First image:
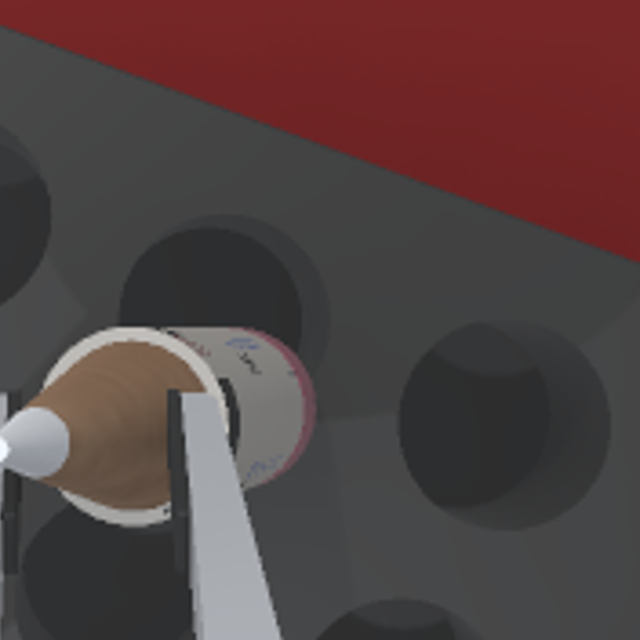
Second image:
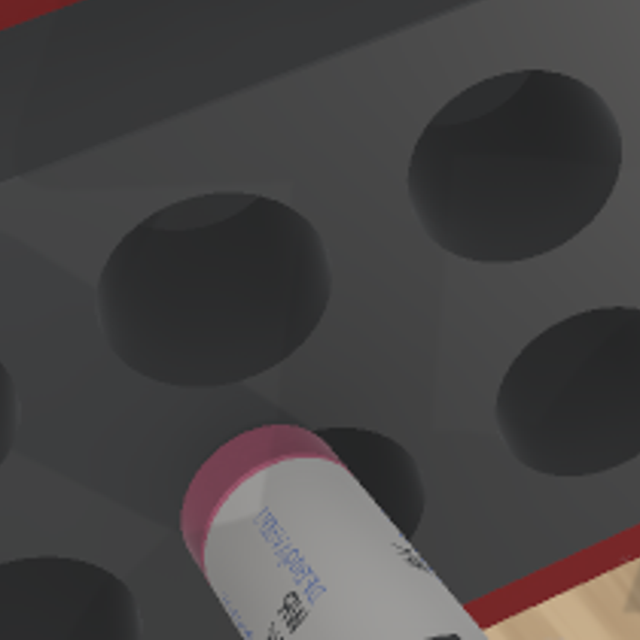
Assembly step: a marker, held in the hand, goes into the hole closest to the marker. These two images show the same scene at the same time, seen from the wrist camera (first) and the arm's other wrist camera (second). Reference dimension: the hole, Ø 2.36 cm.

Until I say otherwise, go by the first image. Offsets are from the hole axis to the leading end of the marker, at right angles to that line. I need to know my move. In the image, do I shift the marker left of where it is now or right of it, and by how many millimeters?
Left of it, 1 mm
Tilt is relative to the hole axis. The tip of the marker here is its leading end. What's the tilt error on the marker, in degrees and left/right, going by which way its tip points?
15° right
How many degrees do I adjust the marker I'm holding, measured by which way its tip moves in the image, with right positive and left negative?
-15°
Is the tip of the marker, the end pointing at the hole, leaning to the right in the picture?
Yes
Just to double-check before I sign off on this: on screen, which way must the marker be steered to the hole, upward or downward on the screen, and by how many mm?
Upward, 10 mm
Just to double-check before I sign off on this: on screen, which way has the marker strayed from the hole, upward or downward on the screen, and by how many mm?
Downward, 10 mm
